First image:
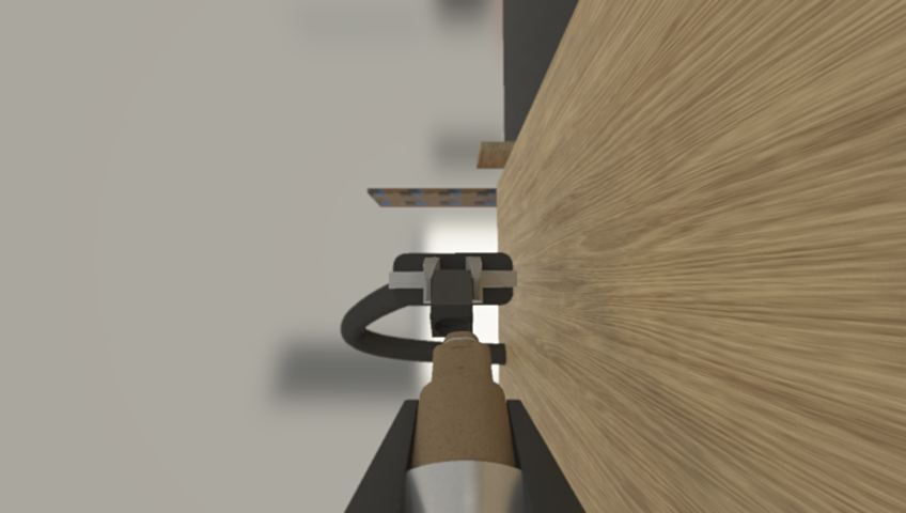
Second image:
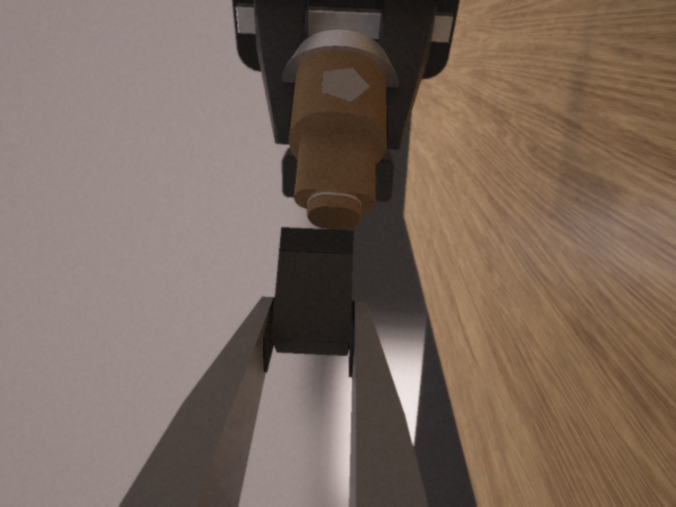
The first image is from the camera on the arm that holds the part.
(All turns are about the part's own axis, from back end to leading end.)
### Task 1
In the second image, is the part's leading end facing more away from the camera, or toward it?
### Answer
Toward

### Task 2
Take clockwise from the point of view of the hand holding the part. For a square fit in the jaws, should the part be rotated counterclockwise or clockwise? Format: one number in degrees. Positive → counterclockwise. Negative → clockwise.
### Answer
-4.5
